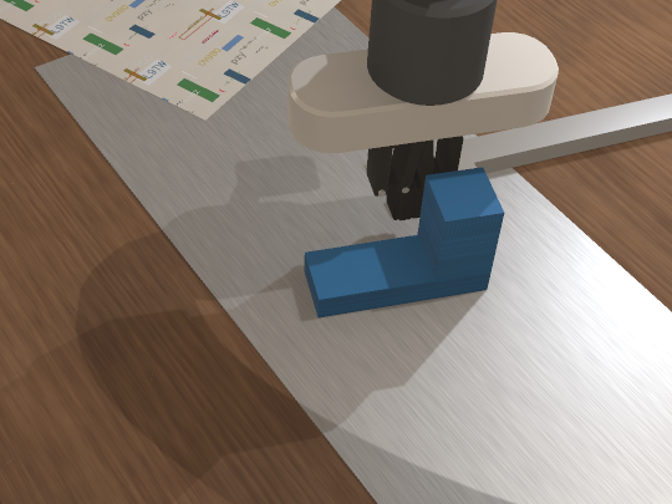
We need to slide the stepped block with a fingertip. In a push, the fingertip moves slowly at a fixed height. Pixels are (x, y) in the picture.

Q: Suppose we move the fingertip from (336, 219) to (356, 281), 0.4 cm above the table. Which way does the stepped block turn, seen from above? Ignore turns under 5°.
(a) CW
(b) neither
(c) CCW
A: c

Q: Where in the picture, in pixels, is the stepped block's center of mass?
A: (426, 248)

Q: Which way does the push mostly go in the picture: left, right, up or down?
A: down
